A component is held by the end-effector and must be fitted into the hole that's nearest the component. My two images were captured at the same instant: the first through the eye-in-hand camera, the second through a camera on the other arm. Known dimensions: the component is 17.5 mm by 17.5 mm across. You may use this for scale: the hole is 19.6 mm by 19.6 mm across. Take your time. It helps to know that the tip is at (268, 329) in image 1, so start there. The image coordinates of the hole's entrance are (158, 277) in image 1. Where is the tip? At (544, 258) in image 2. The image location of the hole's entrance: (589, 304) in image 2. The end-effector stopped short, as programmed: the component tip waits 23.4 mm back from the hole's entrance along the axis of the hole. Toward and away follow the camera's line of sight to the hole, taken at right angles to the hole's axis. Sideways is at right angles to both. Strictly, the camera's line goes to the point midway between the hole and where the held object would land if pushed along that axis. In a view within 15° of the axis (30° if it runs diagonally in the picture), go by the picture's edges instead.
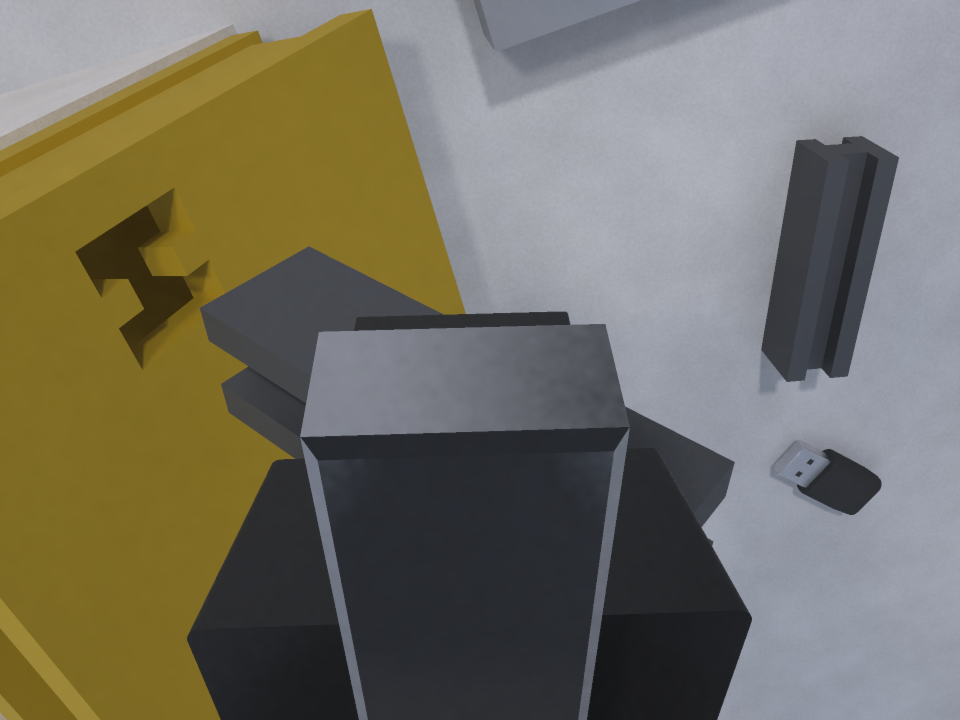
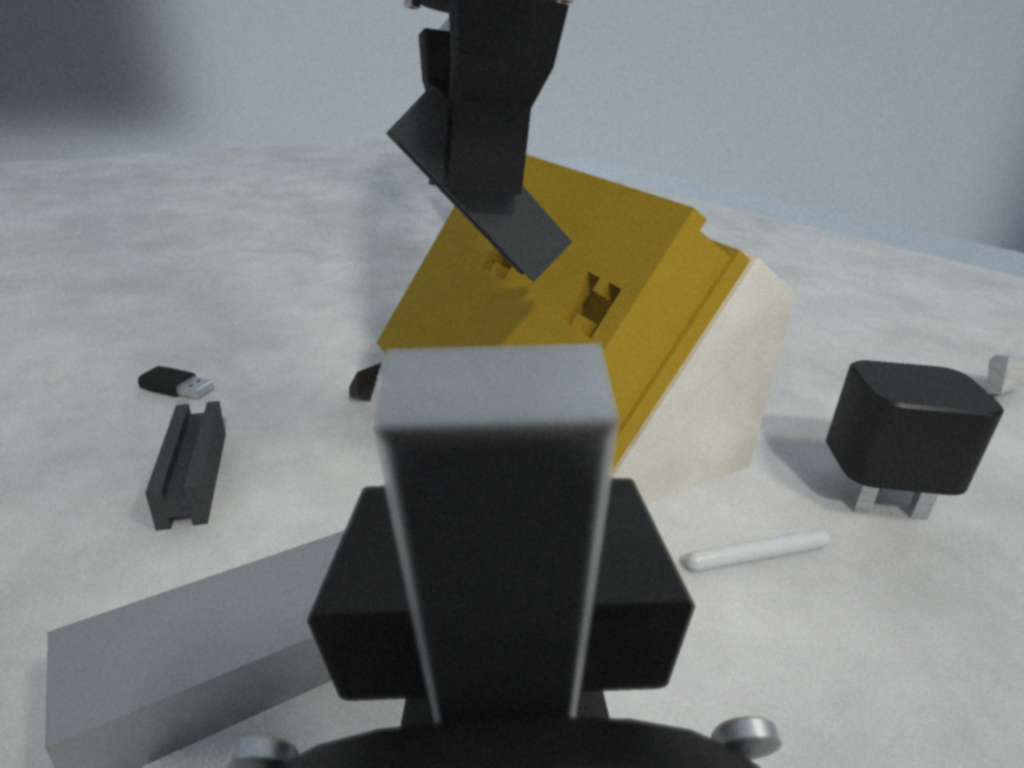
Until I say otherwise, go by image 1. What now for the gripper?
Tilt the component's rear end 21° toward the top of the picture and 3° away from the viewer, pivoting on its tip. Shift the component 7 mm toward the top of the picture and 2 mm away from the viewer. Then slide it straight in.

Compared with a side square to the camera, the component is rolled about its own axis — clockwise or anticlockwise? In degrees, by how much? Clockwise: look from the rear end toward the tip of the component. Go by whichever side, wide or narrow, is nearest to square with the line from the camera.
clockwise, 36°
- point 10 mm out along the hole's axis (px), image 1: (206, 277)
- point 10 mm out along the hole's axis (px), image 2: (570, 292)
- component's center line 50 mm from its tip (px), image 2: (437, 140)
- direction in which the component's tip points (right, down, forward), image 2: [0.66, 0.63, 0.41]
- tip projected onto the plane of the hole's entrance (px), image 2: (588, 287)
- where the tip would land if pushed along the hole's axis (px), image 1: (150, 324)

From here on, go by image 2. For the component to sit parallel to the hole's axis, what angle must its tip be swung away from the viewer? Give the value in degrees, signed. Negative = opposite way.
16

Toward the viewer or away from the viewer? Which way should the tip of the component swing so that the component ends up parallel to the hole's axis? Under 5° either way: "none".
away
